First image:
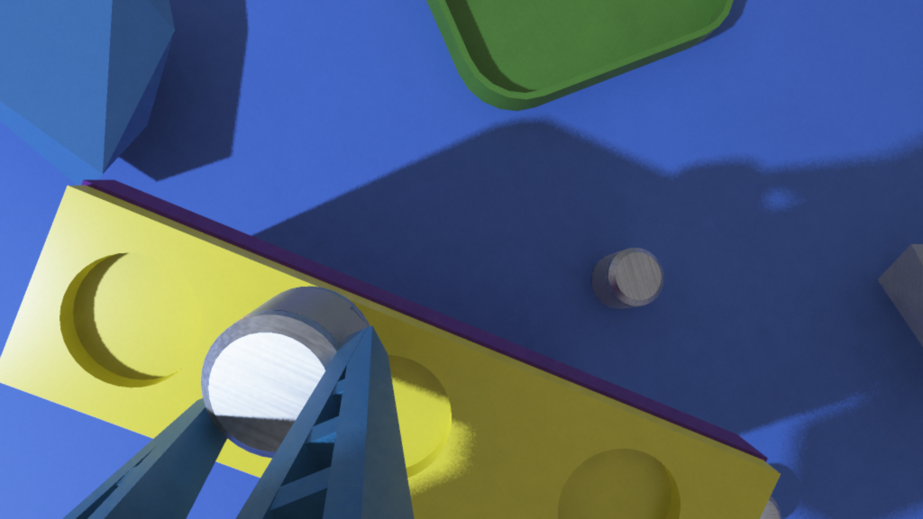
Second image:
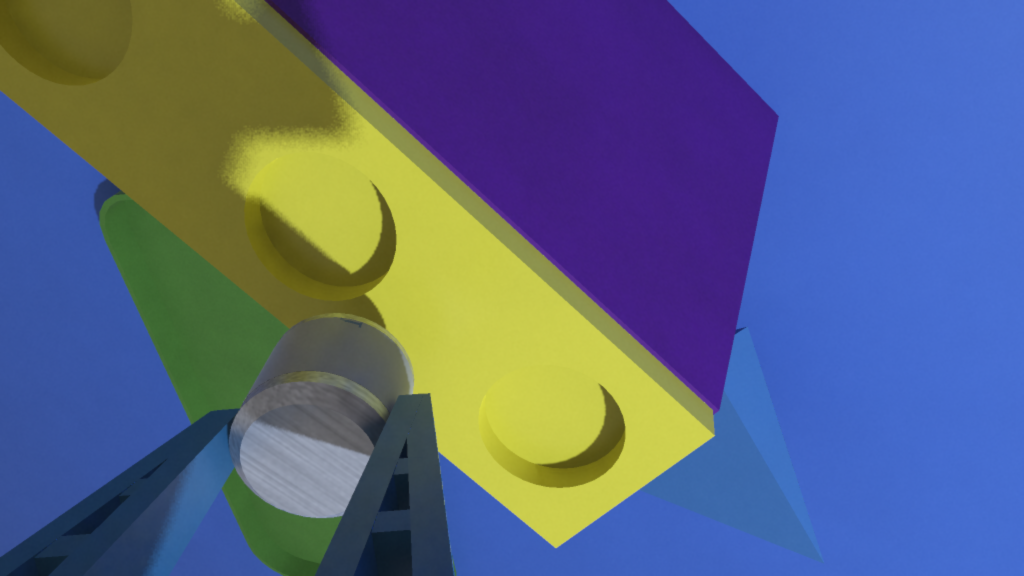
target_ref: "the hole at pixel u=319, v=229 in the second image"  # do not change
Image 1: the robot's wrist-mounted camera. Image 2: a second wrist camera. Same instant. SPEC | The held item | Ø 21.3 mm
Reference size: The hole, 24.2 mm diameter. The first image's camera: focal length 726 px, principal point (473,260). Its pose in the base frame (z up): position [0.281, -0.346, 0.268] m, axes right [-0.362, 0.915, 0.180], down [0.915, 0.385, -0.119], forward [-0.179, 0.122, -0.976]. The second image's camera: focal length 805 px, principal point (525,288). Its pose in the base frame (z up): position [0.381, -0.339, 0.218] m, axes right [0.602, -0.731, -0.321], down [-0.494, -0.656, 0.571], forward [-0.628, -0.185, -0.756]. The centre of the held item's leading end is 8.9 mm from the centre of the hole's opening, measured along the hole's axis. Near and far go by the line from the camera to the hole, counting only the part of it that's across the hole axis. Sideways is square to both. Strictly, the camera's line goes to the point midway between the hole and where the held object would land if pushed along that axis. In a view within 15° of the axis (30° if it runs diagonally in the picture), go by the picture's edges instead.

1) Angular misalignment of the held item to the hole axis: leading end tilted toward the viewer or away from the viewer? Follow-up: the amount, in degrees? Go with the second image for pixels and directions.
7.0 degrees away
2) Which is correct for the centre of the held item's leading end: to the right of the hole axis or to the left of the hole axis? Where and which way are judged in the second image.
Right
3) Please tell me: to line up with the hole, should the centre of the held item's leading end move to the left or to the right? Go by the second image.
Left
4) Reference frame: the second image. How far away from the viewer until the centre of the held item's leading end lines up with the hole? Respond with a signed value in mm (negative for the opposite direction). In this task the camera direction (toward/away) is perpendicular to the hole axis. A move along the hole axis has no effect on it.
-10.9
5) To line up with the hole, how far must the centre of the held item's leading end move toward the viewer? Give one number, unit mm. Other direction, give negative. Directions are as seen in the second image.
10.9
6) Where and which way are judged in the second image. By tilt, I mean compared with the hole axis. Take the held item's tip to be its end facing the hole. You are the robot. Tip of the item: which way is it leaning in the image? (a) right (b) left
b
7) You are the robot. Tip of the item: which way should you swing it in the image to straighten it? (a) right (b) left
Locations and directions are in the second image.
a
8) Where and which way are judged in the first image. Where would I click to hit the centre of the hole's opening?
(386,419)
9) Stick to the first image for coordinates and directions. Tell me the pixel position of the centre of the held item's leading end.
(315,345)
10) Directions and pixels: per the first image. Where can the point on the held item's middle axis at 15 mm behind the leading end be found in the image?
(287,374)
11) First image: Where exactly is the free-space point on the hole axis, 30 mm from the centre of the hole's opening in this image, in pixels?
(379,486)
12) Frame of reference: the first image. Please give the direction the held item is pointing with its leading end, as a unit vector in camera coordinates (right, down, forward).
[0.07, -0.18, 0.98]
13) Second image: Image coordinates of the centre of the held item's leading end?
(345,369)
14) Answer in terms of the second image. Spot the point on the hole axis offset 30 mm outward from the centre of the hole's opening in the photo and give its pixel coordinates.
(221,322)
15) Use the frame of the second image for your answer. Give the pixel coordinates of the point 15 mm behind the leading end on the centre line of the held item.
(323,427)
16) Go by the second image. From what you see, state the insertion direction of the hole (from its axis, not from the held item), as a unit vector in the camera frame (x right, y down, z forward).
[0.16, -0.43, 0.89]
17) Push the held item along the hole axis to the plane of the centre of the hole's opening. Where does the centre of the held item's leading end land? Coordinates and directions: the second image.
(365,341)
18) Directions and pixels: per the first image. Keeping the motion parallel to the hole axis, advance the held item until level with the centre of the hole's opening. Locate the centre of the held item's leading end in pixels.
(321,334)
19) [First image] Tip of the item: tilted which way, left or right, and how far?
7.2° to the right
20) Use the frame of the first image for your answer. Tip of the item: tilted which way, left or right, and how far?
7.2° to the right
